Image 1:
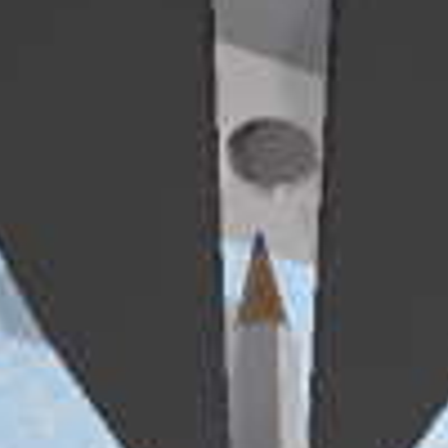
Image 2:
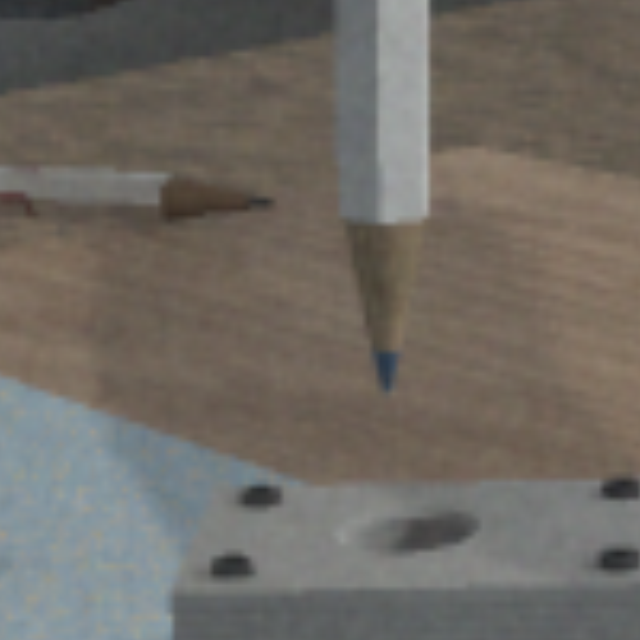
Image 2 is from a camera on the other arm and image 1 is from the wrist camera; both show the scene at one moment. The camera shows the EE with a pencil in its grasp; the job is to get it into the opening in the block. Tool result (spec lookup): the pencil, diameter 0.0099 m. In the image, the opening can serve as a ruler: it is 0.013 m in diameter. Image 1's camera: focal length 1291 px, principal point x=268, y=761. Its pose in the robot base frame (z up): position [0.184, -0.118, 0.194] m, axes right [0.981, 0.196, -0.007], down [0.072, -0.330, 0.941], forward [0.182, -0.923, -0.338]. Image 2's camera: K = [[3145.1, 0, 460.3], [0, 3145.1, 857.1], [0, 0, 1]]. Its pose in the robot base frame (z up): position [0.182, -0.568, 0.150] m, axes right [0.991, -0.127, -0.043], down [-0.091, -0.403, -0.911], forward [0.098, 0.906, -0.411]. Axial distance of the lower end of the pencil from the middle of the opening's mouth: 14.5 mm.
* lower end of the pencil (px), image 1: x=258, y=234
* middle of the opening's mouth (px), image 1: x=268, y=158
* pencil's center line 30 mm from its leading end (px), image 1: x=265, y=417
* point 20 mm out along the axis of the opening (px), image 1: x=267, y=270
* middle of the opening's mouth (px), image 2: x=407, y=529
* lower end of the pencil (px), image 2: x=386, y=391
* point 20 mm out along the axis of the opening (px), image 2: x=397, y=338
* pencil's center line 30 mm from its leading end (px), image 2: x=382, y=90
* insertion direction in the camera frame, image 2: [0.04, 0.91, 0.41]
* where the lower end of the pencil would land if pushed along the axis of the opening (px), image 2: x=394, y=528
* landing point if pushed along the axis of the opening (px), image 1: x=259, y=153
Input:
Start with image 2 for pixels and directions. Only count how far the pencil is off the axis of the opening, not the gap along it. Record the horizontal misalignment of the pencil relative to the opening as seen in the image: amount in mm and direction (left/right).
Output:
1.4 mm left
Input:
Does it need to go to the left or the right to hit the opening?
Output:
right
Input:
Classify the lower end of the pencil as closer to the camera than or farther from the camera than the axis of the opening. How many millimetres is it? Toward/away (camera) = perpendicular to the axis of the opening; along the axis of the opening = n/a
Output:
farther, 0.5 mm
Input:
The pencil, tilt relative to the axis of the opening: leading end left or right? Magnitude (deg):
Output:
left, 2°
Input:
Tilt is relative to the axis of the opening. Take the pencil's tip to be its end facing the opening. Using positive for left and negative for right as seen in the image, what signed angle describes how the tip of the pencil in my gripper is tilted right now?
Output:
2°
